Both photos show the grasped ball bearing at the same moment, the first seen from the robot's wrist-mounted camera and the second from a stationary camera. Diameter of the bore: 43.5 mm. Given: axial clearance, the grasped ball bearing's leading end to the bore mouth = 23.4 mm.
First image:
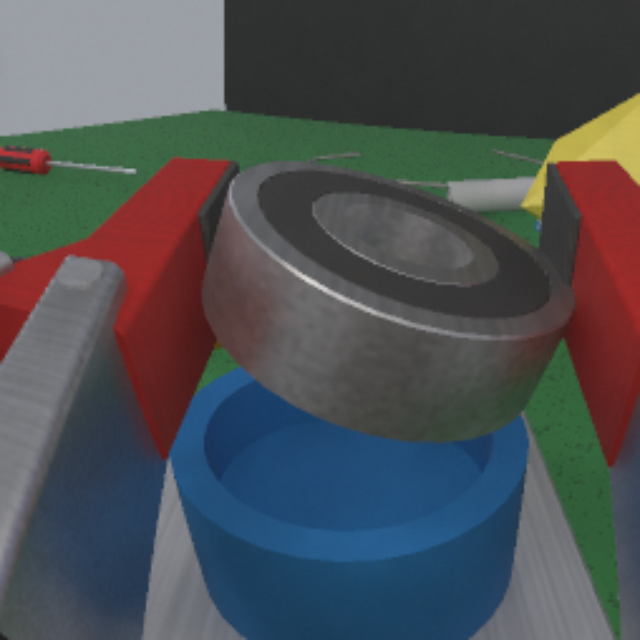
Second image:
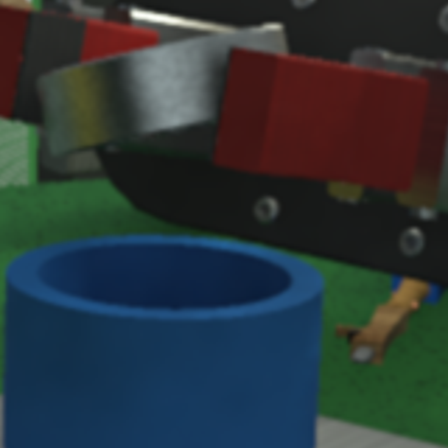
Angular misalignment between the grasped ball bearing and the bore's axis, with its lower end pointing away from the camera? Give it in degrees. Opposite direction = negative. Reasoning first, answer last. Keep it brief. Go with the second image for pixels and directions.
If it were straight, the grasped ball bearing would be seen about 78° from end-on
It's seen about 92° from end-on
Its back end leans 92 - 78 = 14° away from the camera, so its lower end points toward the camera
Final answer: -14
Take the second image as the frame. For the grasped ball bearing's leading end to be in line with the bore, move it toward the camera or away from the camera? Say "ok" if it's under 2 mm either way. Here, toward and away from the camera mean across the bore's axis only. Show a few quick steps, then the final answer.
The second image: lower end at [175, 129], bore at [165, 275]
The first image: lower end at [372, 325], bore at [347, 431]
Let g be the gap along the axis, d the offset away from the second image's camera, and s the offset to the right in the second image
s ≈ 0.9 mm
In the second image it looks 24.9 mm out along the axis: 0.97 g + 0.26 d = 24.9
In the first image it looks 13.5 mm out along the axis: 0.78 g - 0.53 d - 0.33 s = 13.5
Solving: g = 23.4 mm, d = 8.4 mm
Final answer: Toward
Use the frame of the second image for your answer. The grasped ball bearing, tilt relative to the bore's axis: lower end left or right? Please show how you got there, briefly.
Lower end at [175, 129]
10 mm back along its center line: [163, 72]
If it were straight, that would be at [177, 72]
The difference has a component of 14.2 px left
At about 5.87 px/mm, that's 14.2 / 5.87 = 2.4 mm
Its back end leans asin(2.4 / 10) = 14° that way, so its lower end points right
Final answer: Right
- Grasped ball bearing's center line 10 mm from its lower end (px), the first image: [398, 258]
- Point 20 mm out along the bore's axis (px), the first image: [342, 321]
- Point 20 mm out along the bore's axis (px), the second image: [169, 160]
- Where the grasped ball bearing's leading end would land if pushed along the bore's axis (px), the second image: [170, 262]
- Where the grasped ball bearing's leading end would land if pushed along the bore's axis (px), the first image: [376, 461]
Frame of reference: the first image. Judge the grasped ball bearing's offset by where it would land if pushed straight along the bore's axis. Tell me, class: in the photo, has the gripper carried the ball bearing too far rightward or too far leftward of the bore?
It has carried it too far rightward.
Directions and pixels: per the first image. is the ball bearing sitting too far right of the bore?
yes
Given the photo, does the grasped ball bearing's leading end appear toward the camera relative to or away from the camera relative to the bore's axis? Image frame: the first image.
Toward
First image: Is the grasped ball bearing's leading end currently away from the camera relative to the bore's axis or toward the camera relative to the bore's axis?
Toward
